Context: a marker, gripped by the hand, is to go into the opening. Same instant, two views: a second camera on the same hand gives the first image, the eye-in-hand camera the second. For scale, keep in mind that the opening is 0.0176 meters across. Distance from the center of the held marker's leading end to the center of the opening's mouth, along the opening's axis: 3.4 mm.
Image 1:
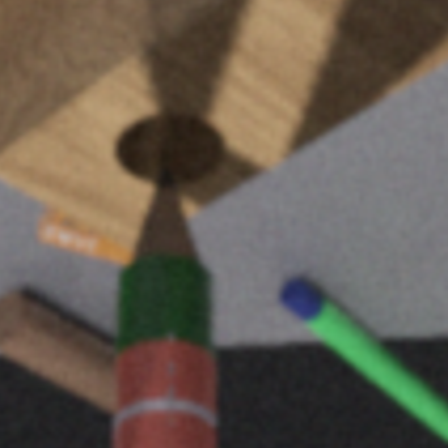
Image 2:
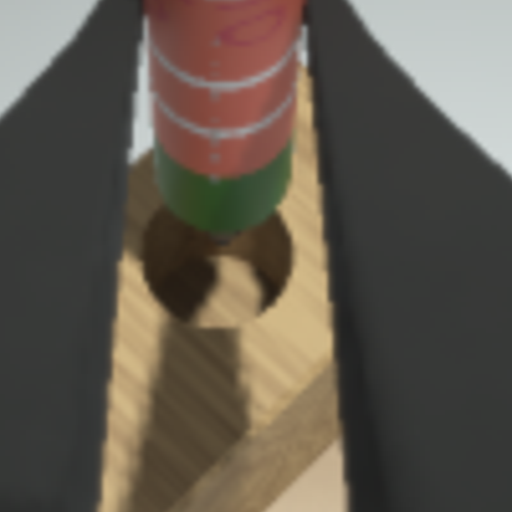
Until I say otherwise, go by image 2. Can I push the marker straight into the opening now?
Yes. It's lined up and straight, so push it straight in.
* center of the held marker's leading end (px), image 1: (165, 170)
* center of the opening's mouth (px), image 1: (170, 150)
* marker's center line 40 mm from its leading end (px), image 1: (165, 402)
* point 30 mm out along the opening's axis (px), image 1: (170, 319)
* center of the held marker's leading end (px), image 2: (223, 240)
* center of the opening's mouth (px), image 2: (216, 254)
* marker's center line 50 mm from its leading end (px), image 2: (223, 36)
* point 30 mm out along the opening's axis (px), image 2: (216, 145)
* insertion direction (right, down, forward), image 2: [0.00, 0.48, 0.88]
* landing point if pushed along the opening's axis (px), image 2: (223, 251)
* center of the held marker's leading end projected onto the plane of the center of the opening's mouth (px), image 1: (165, 152)
